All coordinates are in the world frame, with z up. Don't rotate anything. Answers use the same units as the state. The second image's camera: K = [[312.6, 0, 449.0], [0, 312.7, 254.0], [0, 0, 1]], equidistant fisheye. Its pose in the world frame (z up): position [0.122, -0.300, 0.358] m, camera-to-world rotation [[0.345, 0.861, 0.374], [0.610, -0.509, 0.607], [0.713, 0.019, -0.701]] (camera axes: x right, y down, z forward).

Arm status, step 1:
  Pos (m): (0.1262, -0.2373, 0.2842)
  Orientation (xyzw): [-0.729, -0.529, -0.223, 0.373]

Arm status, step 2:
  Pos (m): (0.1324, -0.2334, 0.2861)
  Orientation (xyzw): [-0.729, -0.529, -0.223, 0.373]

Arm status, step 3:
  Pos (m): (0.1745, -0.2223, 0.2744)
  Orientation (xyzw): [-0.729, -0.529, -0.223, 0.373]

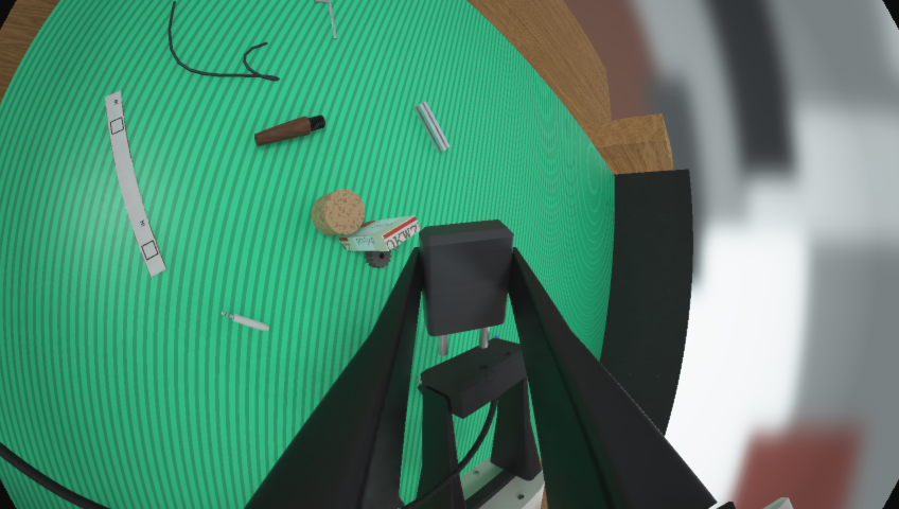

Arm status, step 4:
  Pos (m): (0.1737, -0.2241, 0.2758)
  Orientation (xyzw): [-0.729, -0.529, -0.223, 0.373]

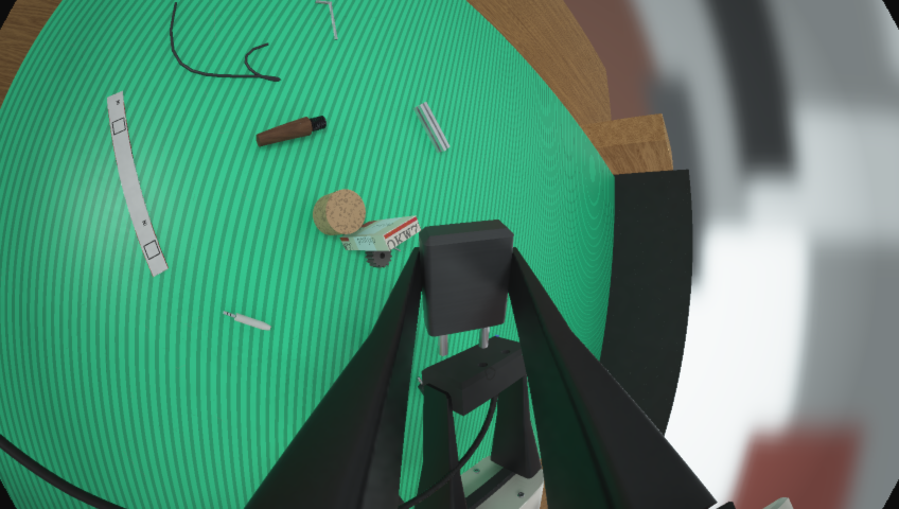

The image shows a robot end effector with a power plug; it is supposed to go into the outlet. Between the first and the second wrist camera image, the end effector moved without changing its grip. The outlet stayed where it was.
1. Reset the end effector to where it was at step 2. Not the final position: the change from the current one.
(-0.0413, -0.0093, 0.0103)
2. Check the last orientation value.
[-0.729, -0.529, -0.223, 0.373]
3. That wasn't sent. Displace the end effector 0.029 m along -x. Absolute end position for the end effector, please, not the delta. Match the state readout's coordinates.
(0.1447, -0.2241, 0.2758)
